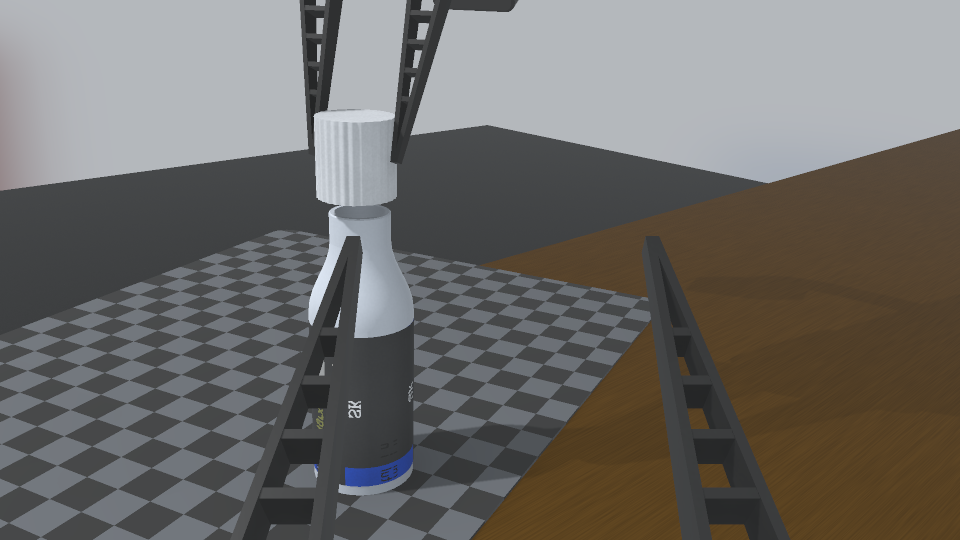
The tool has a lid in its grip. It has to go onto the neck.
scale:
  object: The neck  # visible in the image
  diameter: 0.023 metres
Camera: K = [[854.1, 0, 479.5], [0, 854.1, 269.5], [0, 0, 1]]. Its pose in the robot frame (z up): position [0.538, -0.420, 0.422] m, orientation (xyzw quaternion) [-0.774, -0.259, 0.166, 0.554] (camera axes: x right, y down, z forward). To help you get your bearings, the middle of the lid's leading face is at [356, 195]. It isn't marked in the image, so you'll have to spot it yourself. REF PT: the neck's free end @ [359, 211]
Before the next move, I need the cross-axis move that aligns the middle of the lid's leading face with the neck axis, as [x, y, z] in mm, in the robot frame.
[-2.0, 3.6, 0.0]
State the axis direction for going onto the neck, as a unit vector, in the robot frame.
[0.00, 0.00, -1.00]
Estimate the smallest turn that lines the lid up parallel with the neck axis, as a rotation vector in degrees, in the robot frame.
[0, 0, 0]
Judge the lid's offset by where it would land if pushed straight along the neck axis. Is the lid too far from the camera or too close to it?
Too close to the camera, by 4.0 mm.
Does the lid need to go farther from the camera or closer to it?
Farther from the camera, by 4.0 mm.
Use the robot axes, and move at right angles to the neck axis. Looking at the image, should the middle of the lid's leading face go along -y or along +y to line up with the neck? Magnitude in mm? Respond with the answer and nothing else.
3.6 mm +y
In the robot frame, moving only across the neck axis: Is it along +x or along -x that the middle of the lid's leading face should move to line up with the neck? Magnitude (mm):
2.0 mm -x
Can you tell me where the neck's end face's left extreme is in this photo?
[329, 211]
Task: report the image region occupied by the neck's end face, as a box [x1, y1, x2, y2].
[330, 203, 389, 219]
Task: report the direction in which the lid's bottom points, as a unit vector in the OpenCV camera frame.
[-0.03, 0.94, 0.33]
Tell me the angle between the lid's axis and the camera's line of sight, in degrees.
75
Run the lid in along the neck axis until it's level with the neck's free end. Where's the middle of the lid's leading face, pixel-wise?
[357, 213]
